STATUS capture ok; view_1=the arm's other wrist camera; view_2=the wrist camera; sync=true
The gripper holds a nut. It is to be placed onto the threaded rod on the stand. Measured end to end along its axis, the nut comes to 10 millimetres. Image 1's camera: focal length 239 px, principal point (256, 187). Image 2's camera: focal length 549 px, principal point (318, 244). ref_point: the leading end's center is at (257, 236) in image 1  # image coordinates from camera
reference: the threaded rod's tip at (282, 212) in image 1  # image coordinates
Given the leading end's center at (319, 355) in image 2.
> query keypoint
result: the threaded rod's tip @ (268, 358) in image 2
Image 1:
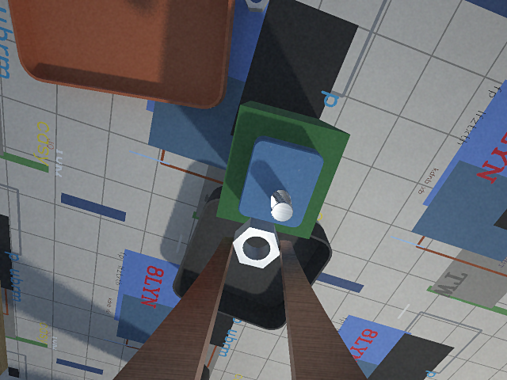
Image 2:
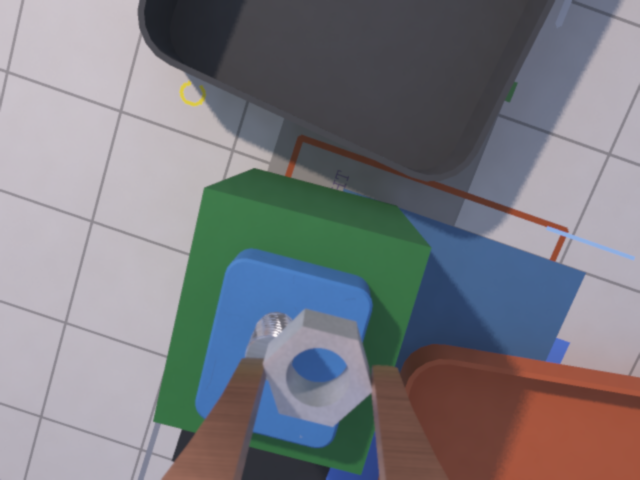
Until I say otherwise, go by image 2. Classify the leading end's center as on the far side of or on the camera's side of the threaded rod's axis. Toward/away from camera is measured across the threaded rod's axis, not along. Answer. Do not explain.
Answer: camera's side
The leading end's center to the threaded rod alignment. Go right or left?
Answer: left
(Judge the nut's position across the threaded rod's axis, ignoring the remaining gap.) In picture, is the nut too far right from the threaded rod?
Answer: Yes
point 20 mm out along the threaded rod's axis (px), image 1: (284, 232)
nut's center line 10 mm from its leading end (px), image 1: (256, 248)
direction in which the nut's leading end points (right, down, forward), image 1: [0.05, -0.33, 0.94]
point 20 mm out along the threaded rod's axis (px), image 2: (256, 397)
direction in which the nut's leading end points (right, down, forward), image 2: [0.03, -0.23, 0.97]
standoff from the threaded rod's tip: 13.4 mm
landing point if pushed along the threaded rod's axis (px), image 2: (321, 333)
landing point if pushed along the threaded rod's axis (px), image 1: (258, 222)
